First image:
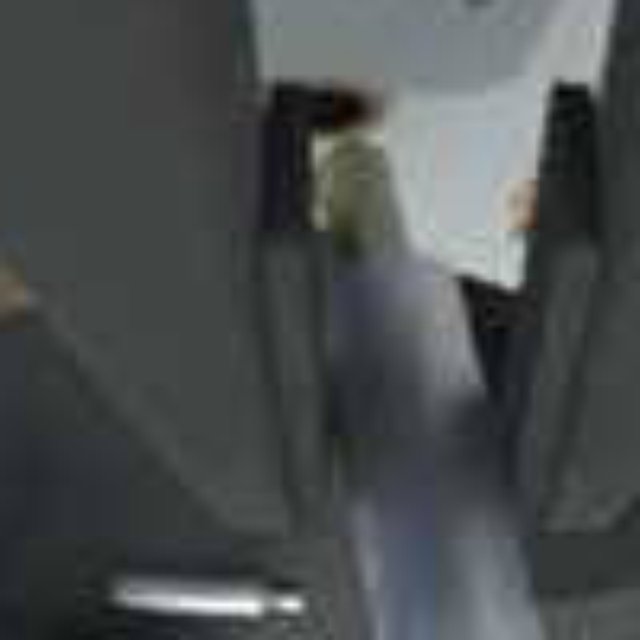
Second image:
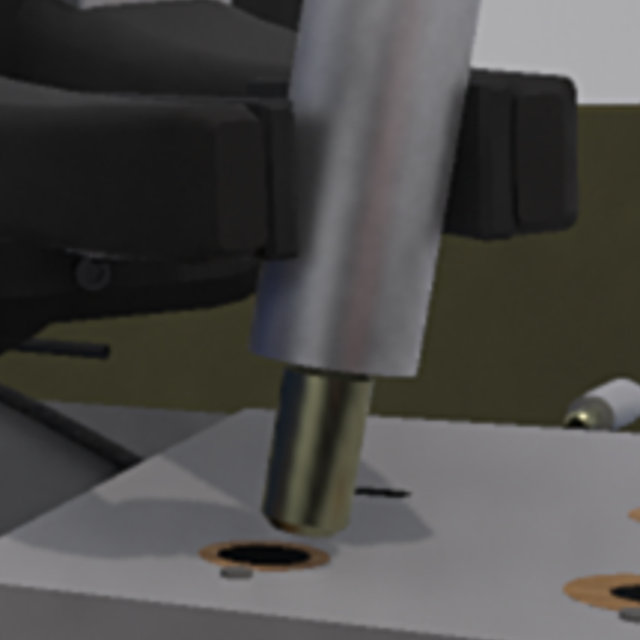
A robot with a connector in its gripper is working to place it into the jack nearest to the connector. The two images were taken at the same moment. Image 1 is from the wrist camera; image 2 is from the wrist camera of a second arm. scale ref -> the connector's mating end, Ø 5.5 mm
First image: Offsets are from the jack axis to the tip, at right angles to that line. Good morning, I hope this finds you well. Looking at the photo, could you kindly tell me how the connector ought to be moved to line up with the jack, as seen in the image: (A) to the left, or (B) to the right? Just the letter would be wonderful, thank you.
A
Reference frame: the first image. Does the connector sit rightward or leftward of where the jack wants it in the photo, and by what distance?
Rightward, 1.5 mm
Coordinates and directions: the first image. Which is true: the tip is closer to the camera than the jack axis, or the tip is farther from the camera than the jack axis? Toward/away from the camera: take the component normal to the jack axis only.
Farther
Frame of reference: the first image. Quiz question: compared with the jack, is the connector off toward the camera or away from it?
Away from it
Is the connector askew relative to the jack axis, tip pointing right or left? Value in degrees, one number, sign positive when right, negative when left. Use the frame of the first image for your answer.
-8
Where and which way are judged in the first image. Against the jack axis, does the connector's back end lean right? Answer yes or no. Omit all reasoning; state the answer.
Yes
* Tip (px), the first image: (349,156)
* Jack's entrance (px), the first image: (325,111)
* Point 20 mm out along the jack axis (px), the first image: (338,364)
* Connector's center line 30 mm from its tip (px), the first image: (439,545)
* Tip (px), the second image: (302,530)
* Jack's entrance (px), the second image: (263,555)
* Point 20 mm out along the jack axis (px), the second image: (269,249)
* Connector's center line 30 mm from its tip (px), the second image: (381,57)
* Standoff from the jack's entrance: 2.2 mm
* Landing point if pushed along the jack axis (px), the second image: (301,564)
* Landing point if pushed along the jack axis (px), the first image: (347,130)
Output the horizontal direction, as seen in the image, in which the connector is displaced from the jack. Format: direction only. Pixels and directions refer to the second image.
right
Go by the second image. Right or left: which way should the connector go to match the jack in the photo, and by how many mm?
Left, 2.3 mm
